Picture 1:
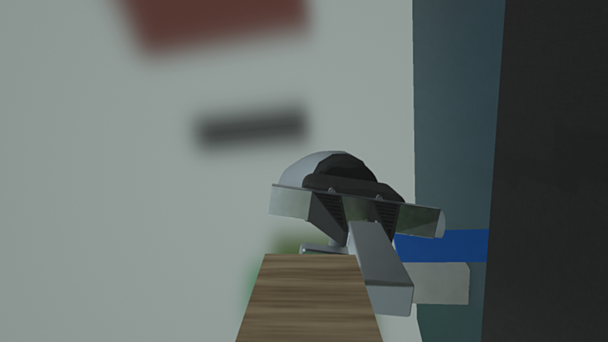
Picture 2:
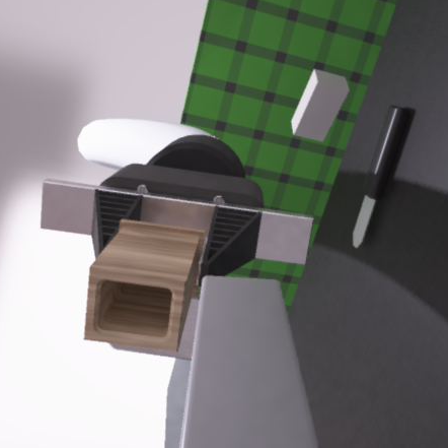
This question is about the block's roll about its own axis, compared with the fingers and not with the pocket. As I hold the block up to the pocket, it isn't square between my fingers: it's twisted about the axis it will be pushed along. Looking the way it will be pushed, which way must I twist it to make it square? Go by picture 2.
Counterclockwise
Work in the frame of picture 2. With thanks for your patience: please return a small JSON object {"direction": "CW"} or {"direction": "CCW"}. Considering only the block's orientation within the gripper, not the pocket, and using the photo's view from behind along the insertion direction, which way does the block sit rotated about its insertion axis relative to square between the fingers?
{"direction": "CW"}
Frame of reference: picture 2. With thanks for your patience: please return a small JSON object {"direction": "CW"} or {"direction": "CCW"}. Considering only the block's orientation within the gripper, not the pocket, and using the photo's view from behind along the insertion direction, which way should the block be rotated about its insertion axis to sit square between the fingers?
{"direction": "CCW"}
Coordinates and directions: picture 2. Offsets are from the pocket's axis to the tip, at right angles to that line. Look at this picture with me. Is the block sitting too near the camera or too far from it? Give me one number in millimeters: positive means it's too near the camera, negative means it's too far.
+18 mm
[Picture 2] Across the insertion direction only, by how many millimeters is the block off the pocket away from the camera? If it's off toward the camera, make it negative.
-18 mm
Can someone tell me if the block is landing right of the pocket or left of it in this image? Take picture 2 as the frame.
It's landing right of it.
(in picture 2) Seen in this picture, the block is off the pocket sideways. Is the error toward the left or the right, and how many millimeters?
Toward the right, 26 mm
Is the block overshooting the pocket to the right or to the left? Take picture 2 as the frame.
right
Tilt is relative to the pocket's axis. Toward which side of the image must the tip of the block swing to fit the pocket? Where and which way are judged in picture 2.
Right
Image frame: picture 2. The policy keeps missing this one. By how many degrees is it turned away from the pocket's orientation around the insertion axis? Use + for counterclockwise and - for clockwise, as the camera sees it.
4°
